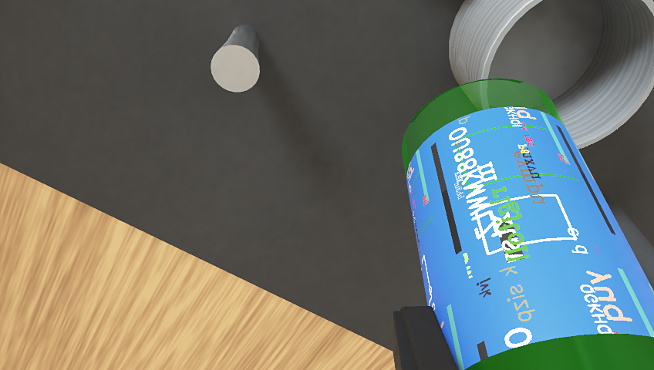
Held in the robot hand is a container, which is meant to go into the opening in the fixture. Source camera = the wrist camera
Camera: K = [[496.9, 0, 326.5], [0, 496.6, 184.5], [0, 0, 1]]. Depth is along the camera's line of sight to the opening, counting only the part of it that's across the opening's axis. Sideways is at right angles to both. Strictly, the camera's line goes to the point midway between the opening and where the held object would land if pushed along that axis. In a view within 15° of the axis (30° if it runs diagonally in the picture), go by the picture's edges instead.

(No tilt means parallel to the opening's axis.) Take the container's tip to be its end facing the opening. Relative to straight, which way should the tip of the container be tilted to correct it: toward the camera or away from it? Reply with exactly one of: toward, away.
away

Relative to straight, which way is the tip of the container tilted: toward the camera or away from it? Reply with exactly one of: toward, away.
toward

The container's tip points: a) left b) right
b

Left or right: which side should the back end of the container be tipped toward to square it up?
Right

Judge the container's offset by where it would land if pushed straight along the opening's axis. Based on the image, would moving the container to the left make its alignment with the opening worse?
Yes

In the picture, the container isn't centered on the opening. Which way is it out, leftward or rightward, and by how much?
Leftward, 38.9 mm

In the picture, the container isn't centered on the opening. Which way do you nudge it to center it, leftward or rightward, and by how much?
Rightward, 38.9 mm
